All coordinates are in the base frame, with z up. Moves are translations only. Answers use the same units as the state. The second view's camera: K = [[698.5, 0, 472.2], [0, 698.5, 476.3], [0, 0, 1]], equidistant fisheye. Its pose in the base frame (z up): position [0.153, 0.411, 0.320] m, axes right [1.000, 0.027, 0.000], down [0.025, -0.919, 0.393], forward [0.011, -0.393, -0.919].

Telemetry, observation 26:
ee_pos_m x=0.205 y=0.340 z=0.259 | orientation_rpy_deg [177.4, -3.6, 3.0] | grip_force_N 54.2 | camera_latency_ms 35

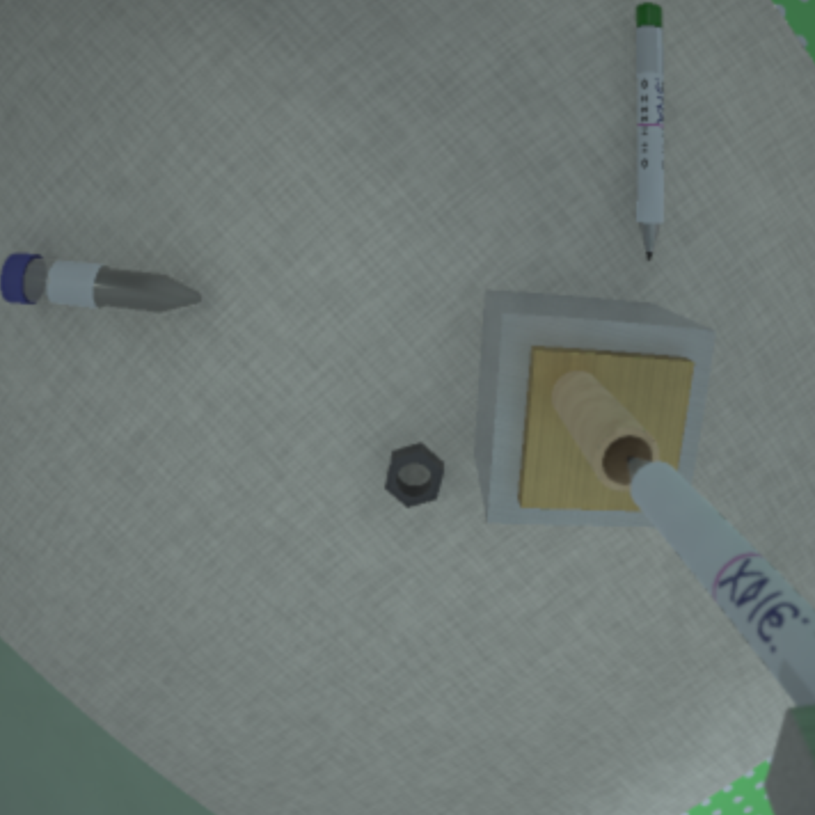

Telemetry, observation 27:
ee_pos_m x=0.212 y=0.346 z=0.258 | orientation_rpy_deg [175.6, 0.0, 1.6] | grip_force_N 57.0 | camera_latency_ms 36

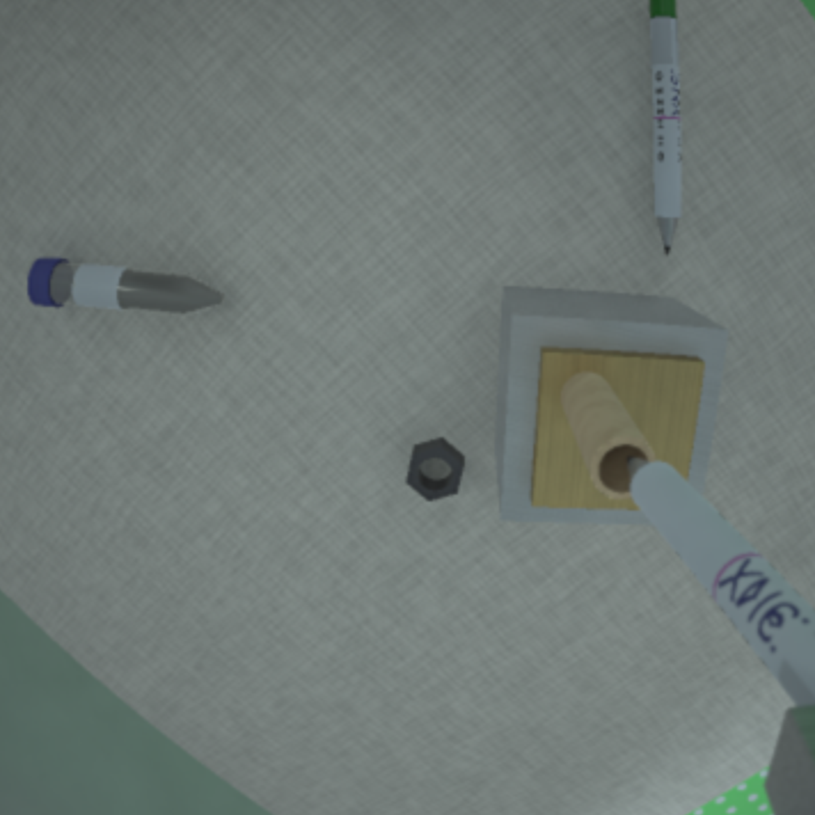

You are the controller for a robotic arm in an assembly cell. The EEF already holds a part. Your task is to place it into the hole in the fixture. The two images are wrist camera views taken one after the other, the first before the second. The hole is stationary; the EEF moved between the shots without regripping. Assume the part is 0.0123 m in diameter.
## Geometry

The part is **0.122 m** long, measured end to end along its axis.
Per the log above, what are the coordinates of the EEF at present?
x=0.212 y=0.346 z=0.258

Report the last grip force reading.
57.0 N

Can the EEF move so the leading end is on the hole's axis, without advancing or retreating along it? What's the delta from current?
x=-0.001 y=-0.003 z=0.000

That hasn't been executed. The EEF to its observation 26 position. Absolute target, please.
x=0.205 y=0.340 z=0.259

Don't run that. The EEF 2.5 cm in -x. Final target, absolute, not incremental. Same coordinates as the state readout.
x=0.187 y=0.346 z=0.258
